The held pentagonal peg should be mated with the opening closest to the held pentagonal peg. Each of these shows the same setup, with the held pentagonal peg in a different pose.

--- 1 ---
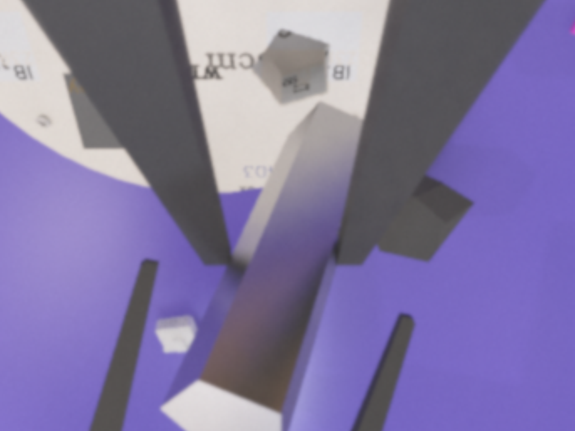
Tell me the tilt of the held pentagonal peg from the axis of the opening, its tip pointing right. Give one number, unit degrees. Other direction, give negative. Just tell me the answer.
15
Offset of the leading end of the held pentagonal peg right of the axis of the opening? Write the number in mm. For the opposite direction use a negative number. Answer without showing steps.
9
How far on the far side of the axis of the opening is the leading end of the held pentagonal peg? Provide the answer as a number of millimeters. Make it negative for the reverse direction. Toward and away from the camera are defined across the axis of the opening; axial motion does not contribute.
6

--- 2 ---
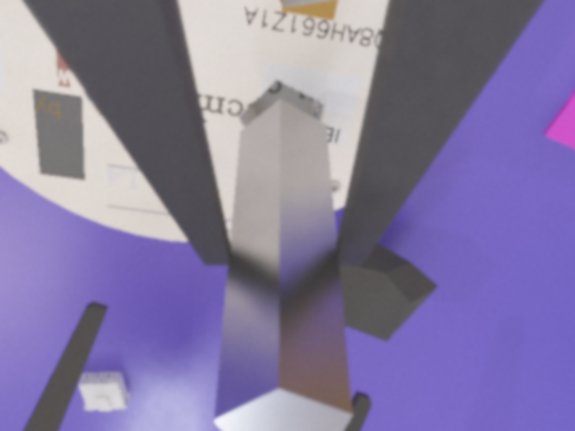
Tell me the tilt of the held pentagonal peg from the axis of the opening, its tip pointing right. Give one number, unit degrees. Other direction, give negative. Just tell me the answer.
2
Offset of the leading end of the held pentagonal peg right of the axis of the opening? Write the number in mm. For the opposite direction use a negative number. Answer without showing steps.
0
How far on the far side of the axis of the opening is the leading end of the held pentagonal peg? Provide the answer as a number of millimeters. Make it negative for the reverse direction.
0
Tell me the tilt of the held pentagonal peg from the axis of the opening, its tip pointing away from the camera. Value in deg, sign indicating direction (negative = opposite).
-7

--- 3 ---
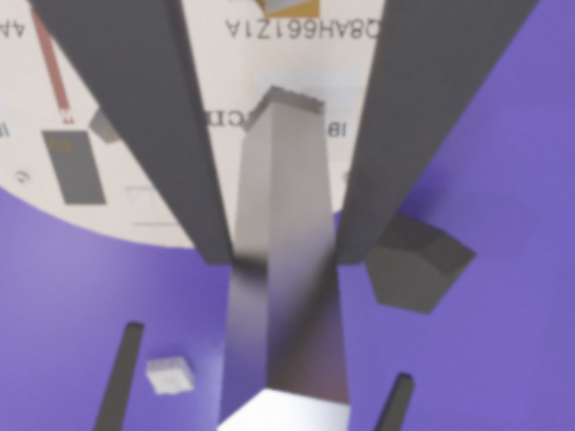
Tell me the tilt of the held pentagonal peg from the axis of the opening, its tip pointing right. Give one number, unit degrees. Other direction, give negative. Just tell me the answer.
0
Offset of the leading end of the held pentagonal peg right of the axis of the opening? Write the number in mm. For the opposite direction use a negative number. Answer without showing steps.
0
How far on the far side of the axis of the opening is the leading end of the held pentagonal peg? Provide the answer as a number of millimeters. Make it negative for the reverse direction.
0
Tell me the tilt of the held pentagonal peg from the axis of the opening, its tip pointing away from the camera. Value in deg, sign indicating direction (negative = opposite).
0

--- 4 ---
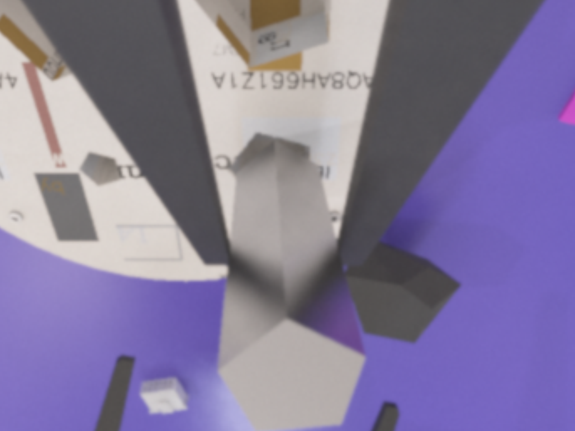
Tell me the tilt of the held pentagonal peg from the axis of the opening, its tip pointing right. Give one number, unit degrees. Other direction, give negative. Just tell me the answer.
-2
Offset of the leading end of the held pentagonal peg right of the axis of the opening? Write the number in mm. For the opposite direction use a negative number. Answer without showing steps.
2
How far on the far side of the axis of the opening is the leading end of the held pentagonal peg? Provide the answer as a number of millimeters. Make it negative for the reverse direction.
1
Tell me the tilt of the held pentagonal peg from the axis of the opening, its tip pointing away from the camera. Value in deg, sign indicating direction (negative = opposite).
16

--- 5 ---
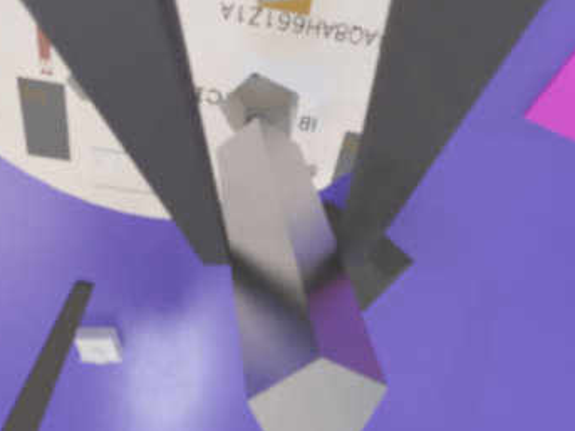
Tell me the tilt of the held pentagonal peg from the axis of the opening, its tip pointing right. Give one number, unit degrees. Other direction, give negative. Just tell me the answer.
-8
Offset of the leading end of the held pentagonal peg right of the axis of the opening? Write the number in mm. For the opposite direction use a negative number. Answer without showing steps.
0
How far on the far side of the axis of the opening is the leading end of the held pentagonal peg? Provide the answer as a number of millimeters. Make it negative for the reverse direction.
4
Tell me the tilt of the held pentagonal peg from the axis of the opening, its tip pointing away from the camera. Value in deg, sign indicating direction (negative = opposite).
7

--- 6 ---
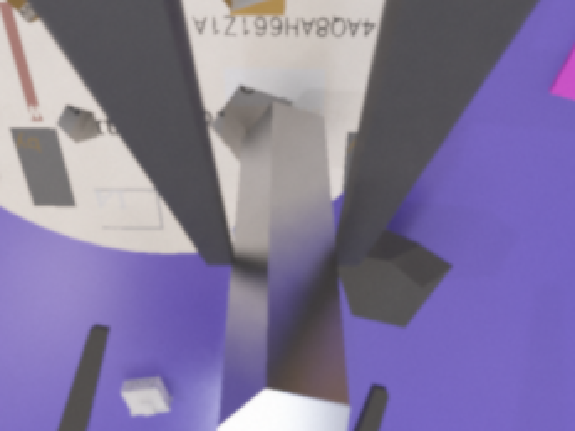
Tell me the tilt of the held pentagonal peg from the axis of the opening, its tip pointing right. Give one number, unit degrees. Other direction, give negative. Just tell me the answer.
-1
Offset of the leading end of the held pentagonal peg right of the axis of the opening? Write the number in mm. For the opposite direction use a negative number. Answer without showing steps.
9
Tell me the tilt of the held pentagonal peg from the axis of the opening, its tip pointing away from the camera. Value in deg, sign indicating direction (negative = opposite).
-4

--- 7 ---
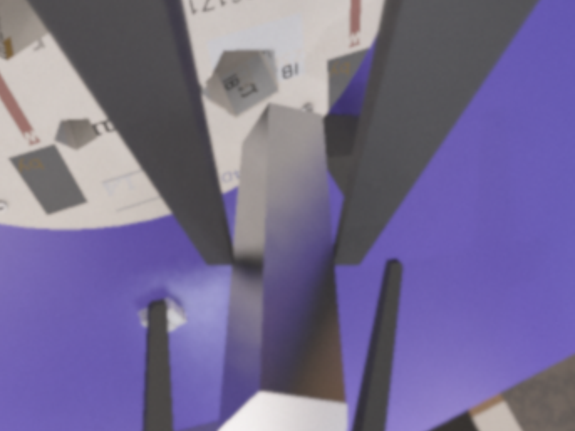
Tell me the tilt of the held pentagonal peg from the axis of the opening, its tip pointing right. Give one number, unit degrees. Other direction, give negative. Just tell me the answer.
14
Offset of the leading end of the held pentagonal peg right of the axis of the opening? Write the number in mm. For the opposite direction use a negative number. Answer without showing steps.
4
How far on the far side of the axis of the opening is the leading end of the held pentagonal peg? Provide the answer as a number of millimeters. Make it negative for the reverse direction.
3
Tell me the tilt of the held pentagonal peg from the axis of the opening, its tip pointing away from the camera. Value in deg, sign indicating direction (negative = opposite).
18

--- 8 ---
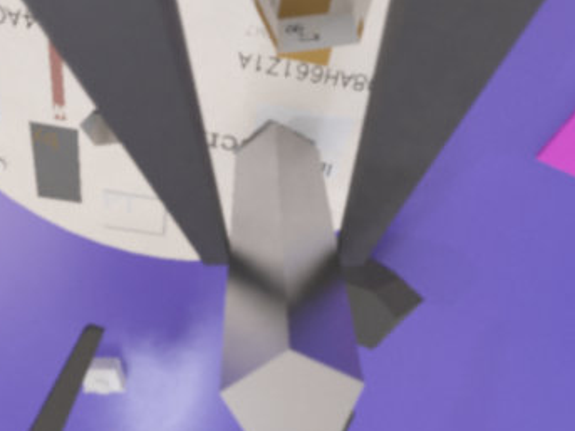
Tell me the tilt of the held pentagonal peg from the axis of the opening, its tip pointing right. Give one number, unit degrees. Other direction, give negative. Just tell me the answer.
-2
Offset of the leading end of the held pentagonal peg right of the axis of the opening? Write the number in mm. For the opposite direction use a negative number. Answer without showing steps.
0
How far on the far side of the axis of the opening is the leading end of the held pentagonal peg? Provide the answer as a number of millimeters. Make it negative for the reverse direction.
-2
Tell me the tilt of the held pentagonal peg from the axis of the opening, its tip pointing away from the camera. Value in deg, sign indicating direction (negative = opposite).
9
